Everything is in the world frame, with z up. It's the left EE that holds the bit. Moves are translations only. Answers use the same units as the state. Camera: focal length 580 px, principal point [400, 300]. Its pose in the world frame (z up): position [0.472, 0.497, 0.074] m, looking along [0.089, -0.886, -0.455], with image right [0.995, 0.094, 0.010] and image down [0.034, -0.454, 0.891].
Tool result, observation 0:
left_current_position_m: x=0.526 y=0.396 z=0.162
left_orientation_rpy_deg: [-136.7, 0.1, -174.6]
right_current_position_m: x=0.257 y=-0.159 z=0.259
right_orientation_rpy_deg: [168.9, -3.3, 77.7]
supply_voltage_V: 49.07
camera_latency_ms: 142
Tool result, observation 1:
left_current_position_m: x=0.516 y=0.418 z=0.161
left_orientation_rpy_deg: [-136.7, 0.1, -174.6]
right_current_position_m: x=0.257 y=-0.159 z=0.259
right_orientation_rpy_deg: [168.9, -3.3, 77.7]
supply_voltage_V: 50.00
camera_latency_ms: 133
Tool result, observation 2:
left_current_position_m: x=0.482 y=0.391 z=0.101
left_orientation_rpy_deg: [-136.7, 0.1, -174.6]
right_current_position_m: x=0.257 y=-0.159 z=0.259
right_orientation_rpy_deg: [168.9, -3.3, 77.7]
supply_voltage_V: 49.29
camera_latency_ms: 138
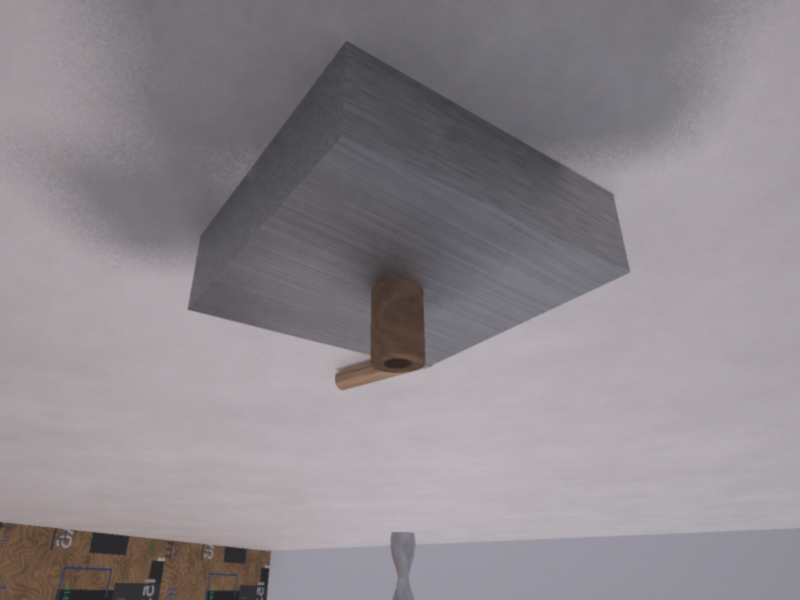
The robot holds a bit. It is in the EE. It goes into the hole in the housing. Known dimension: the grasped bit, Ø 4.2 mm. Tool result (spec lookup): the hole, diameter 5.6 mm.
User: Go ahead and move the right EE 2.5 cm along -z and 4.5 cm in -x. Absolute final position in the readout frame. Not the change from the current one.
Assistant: x=0.212 y=-0.159 z=0.234

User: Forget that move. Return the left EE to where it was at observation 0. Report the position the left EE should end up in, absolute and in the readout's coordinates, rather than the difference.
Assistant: x=0.526 y=0.396 z=0.162

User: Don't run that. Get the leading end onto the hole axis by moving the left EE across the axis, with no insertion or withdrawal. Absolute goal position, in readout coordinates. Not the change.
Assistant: x=0.481 y=0.391 z=0.101
